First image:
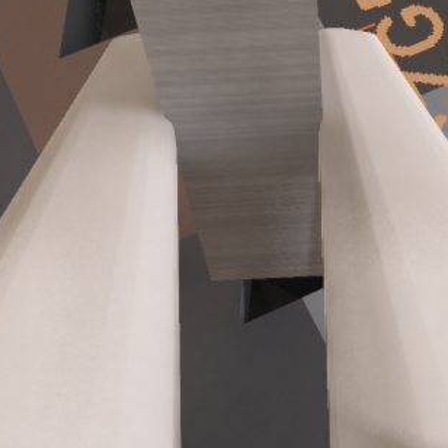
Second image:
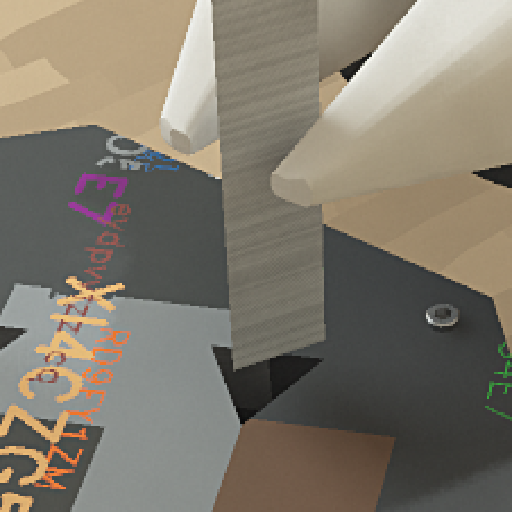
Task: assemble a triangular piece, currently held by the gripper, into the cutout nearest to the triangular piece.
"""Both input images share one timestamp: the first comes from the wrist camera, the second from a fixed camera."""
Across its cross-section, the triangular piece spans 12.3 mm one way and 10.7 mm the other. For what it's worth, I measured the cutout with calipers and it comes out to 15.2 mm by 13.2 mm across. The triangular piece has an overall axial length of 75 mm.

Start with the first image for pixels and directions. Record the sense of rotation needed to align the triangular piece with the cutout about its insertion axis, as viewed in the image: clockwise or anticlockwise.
anticlockwise
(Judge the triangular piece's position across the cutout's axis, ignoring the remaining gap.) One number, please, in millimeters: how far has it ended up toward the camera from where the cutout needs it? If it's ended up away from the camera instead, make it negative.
+1 mm
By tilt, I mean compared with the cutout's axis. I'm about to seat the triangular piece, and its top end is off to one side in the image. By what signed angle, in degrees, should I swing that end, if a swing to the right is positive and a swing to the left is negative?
4°
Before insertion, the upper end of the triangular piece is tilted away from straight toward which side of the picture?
Left
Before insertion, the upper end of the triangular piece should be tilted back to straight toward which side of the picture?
Right
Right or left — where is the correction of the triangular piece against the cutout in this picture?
Right
